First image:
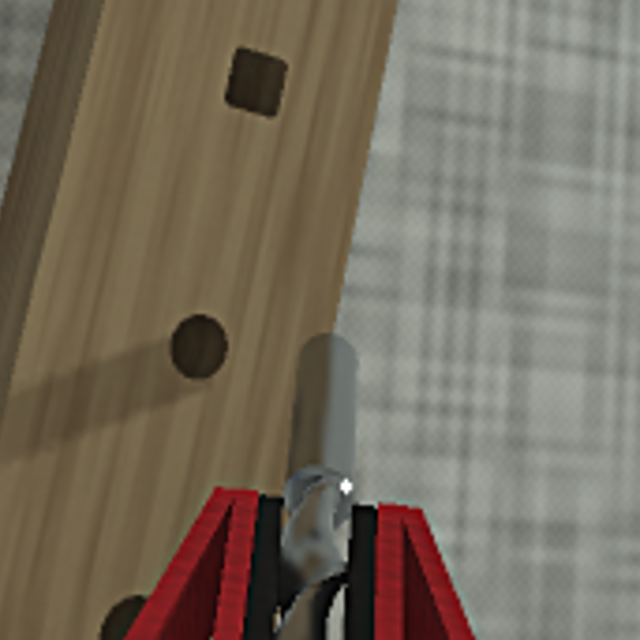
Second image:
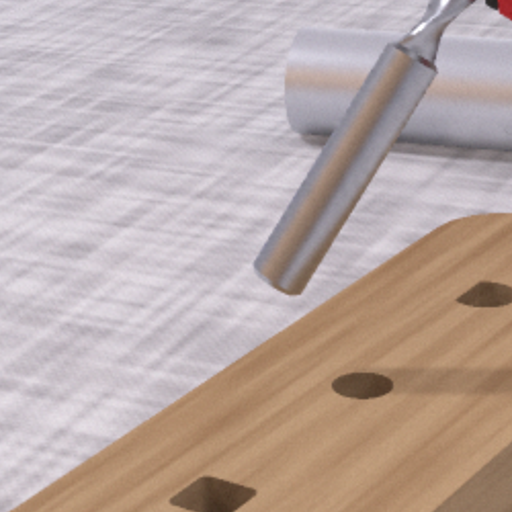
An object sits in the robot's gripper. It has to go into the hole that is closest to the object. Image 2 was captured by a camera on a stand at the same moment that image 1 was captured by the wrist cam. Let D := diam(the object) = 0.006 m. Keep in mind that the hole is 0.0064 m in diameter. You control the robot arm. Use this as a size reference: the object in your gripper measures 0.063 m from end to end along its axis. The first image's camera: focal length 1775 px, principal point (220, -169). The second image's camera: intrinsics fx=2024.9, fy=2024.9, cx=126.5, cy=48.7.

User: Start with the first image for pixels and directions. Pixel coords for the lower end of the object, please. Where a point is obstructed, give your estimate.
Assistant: (328, 359)
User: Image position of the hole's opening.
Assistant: (199, 347)
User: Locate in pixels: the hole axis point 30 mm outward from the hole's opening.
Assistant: (335, 369)
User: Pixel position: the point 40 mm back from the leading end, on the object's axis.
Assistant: (312, 581)
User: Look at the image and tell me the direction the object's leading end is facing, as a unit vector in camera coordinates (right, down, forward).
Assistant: [0.09, -0.13, 0.99]
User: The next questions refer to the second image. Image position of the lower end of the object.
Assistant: (273, 283)
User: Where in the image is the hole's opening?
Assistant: (362, 385)
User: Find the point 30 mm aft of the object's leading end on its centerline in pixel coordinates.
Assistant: (425, 37)
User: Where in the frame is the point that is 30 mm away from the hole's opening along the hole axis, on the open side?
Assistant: (356, 108)
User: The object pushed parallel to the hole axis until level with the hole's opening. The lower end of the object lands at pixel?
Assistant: (276, 371)
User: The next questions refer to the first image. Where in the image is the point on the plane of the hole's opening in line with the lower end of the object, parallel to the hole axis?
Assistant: (284, 352)
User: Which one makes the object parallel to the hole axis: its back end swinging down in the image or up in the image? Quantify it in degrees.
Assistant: Up, 24 degrees
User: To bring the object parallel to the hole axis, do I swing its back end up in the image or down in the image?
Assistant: Up
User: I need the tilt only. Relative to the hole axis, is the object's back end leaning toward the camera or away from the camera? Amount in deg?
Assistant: Toward, 26 degrees
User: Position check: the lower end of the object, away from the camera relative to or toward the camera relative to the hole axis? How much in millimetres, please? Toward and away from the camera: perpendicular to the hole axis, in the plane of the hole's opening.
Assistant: Away, 9.6 mm
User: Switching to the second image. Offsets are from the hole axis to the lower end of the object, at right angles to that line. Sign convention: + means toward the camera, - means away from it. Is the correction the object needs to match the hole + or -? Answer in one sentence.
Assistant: The correction is +.
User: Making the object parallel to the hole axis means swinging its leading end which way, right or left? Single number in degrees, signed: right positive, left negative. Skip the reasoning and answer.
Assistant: 33
